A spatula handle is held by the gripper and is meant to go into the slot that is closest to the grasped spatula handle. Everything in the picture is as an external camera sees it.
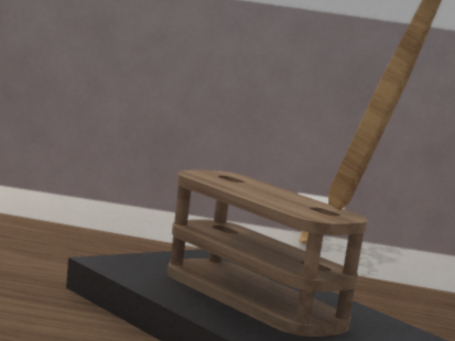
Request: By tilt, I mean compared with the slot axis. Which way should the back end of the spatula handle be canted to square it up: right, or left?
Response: It should be canted left.
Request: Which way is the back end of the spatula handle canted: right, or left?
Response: It's canted right.
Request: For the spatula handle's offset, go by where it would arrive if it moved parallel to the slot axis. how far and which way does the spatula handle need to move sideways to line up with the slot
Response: 3.0 mm left
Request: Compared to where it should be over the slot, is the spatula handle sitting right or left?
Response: right
